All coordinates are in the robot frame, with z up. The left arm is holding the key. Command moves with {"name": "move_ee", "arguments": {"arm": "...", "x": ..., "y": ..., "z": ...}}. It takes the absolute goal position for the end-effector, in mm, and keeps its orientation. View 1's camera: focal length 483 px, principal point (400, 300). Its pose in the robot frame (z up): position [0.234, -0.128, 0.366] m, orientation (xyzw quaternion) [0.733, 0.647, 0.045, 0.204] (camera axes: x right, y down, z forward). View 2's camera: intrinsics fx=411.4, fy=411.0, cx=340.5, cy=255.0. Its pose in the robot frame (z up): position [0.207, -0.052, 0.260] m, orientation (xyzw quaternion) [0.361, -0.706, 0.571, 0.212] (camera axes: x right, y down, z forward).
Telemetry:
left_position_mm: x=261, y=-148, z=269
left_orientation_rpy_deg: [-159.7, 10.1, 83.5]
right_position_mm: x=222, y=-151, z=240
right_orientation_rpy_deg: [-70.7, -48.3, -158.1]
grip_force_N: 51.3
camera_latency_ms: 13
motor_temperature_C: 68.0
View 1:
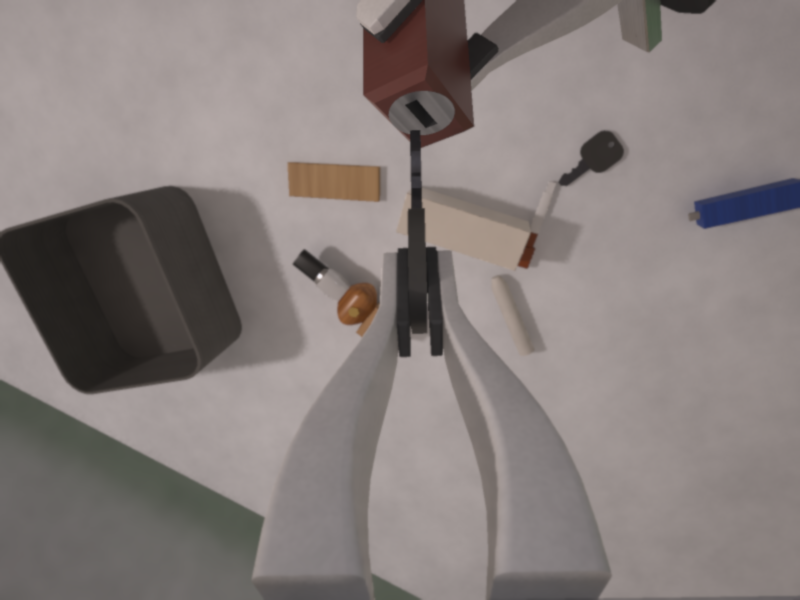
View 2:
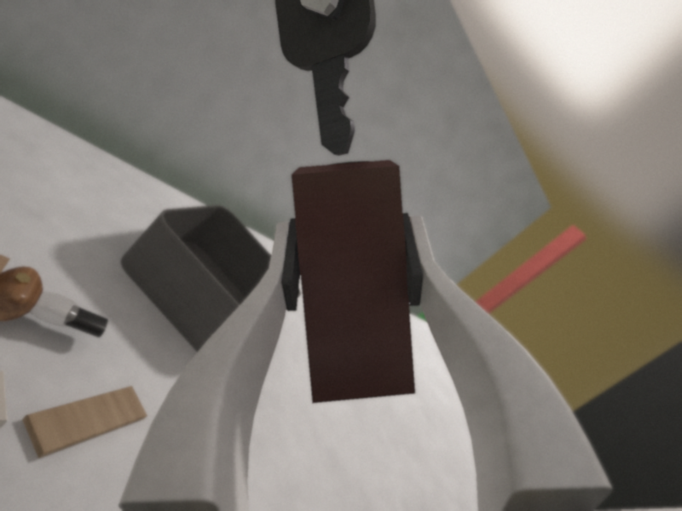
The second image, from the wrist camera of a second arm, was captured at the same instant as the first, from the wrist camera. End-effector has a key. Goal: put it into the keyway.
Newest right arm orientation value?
[-70.7, -48.3, -158.1]
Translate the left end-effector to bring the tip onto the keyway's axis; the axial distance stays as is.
{"name": "move_ee", "arguments": {"arm": "left", "x": 260, "y": -146, "z": 271}}
